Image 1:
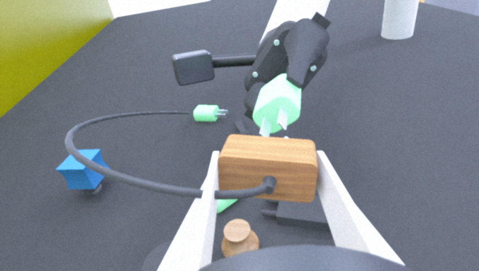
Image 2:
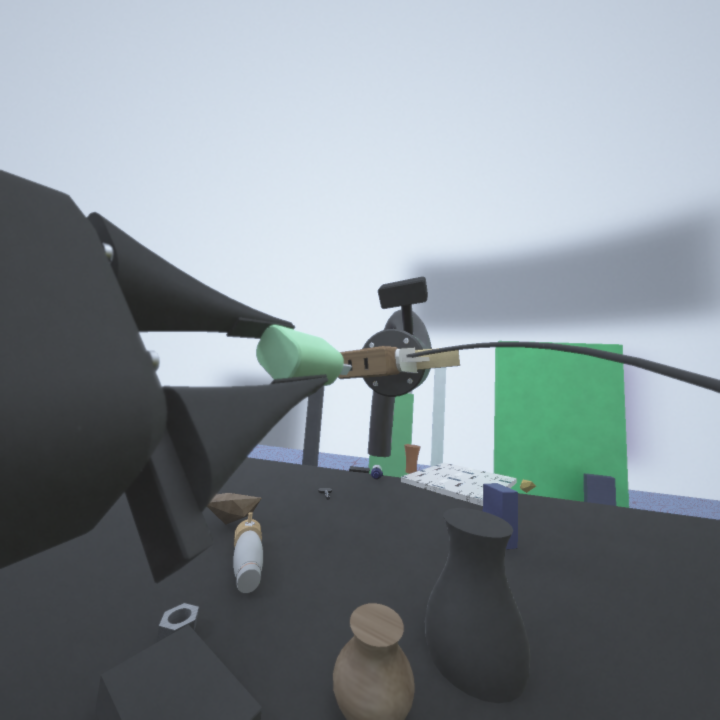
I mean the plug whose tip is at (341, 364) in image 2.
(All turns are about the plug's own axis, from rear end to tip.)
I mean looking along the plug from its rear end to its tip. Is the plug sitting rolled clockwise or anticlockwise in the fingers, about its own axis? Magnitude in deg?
Anticlockwise, 18°
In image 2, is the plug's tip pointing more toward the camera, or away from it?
Away
